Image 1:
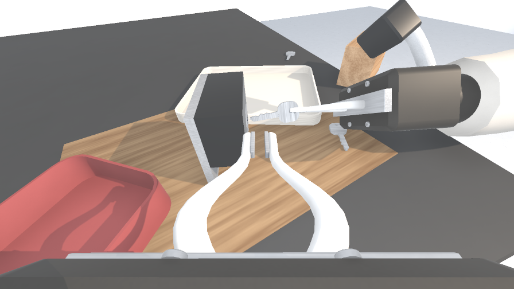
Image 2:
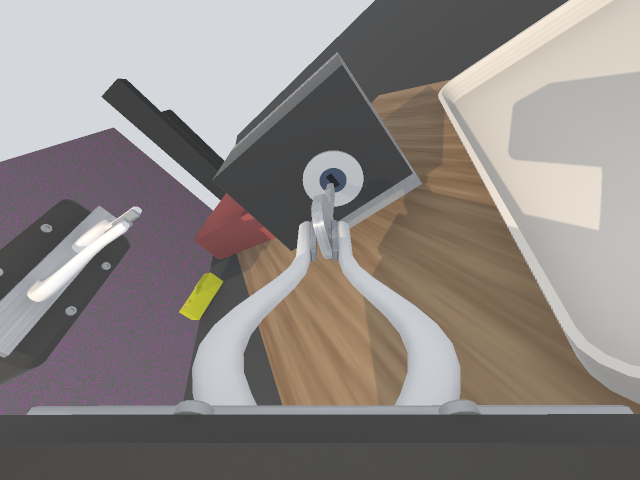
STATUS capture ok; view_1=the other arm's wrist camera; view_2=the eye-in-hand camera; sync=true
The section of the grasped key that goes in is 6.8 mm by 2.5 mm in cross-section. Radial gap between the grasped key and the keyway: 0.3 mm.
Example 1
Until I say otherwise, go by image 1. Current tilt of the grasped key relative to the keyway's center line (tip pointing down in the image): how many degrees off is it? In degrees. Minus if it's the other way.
6

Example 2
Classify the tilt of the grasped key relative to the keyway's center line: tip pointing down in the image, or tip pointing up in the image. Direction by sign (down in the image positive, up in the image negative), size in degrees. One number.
6

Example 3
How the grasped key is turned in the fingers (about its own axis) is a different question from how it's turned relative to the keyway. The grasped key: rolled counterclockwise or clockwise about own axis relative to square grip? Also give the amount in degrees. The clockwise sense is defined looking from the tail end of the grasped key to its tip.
15° counterclockwise

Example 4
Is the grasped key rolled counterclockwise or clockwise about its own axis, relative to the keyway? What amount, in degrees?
23° clockwise

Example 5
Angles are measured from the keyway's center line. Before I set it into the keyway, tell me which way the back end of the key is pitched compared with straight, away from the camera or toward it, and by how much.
Toward the camera by 4°

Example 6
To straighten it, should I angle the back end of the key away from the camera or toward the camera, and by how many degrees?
Away from the camera, 4 degrees

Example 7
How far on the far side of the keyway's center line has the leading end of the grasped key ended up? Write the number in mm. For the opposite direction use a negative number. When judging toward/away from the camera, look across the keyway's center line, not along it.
-1.1
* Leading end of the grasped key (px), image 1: (250, 118)
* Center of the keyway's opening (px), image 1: (247, 117)
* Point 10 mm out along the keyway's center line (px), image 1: (257, 117)
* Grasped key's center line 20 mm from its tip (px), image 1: (269, 115)
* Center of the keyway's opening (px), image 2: (333, 180)
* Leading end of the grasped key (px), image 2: (330, 185)
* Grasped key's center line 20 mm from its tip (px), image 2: (328, 203)
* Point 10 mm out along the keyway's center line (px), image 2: (333, 191)
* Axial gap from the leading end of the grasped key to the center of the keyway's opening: 3.0 mm
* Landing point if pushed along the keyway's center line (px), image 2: (330, 182)
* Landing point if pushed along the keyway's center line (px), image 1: (247, 118)
